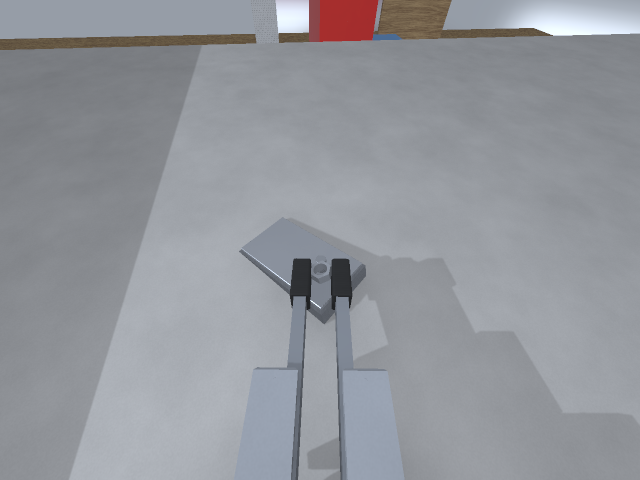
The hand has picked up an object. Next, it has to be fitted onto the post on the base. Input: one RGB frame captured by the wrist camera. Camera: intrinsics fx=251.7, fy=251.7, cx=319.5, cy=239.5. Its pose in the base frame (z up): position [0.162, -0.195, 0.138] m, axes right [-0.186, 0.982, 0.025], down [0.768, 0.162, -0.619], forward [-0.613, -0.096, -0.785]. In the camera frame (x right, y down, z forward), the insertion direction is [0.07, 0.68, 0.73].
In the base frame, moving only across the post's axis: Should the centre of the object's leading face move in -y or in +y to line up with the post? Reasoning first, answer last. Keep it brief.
Move right ≈ 0.2 mm, along [-0.28, 0.96, 0.09]
Move away from the camera ≈ 12.1 mm, along [-0.96, -0.27, -0.09]
y: 0.2 × 0.96 + 12.1 × -0.27 = -3.1 mm
=> -y
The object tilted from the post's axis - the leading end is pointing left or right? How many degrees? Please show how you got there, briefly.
Leading end at [322, 275]
10 mm back along its center line: [318, 263]
If it were straight, that would be at [320, 263]
The difference has a component of 2.7 px left
At about 2.09 px/mm, that's 2.7 / 2.09 = 1.3 mm
Its rear end leans asin(1.3 / 10) = 7° that way, so its leading end points right
=> Right, 7°
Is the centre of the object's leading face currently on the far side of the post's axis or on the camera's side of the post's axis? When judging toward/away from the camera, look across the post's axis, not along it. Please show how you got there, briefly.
Leading end at [322, 275], post at [320, 259]
Gap along the axis ≈ 1.9 mm
Pushed straight on, it lands at [322, 277]
Its miss has a component of 18.4 px towards the camera
Scale that way ≈ 1.52 px/mm
Offset = 18.4 / 1.52 = 12.1 mm
=> Camera's side
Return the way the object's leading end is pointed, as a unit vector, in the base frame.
[0.05, 0.24, -0.97]
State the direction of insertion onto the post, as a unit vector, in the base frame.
[0.07, 0.11, -0.99]
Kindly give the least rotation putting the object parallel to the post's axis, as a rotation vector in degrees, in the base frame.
[-7, -1, -1]
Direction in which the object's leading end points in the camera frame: [0.20, 0.68, 0.70]
